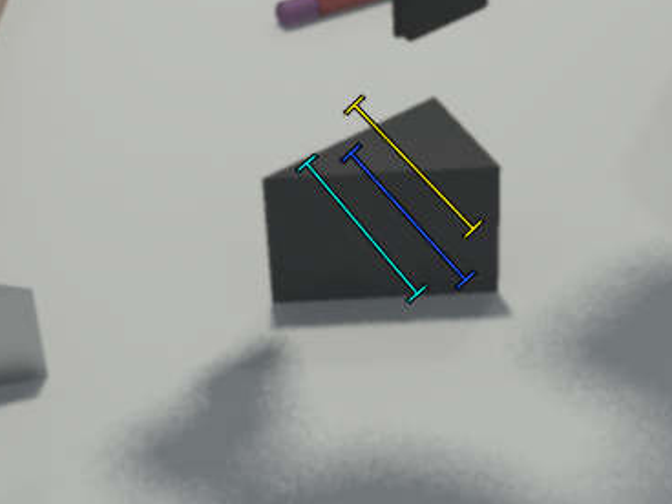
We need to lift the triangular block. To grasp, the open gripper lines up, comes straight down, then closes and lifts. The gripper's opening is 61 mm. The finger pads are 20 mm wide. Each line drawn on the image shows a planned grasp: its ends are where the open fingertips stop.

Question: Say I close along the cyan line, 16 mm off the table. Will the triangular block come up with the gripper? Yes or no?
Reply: Yes
